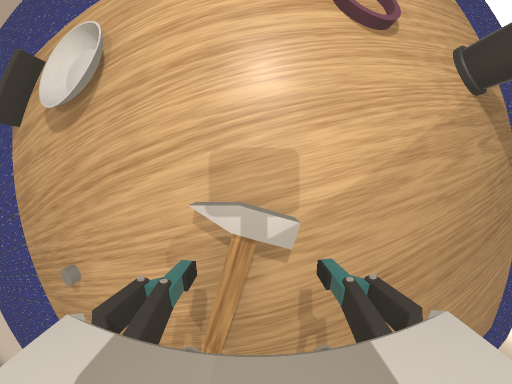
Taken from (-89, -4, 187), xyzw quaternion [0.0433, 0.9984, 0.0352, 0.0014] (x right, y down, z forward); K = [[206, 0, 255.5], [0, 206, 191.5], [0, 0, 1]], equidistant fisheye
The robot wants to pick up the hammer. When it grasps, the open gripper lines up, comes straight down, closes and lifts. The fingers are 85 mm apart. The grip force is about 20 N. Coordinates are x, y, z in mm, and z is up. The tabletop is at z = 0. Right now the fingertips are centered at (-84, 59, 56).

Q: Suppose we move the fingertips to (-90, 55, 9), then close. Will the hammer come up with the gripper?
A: Yes.

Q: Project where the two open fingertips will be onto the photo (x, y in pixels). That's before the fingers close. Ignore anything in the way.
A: (215, 243) and (308, 242)

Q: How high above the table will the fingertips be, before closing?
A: 9 mm

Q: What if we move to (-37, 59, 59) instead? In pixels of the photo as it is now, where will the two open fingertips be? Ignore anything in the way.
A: (139, 268) and (249, 276)

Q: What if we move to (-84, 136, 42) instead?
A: (217, 334) and (310, 332)
